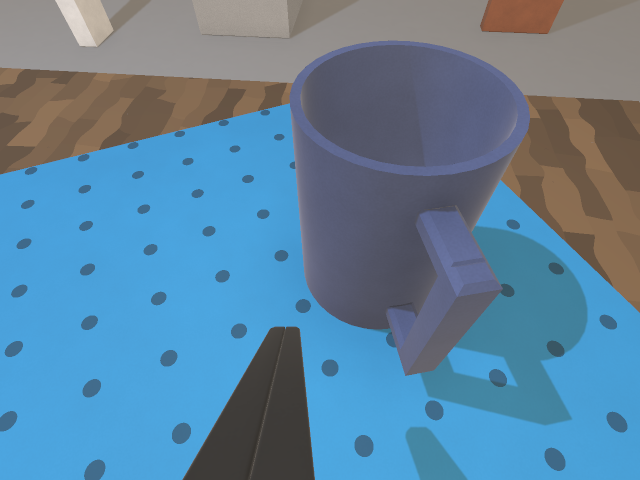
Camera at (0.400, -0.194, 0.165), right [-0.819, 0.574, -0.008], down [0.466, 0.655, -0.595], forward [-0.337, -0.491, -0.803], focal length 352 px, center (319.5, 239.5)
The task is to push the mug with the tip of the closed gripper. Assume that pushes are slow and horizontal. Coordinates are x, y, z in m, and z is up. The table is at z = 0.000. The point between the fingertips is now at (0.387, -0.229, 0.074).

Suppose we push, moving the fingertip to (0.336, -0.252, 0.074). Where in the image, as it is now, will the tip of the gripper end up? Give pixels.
(376, 202)

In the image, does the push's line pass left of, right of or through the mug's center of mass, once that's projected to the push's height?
Through it

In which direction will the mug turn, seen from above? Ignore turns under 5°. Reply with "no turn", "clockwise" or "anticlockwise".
no turn

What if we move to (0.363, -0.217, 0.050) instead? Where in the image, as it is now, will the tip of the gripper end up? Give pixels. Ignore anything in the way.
(373, 349)

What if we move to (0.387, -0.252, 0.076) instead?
(245, 271)

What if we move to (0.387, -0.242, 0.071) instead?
(263, 302)

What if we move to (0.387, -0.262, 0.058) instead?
(240, 277)
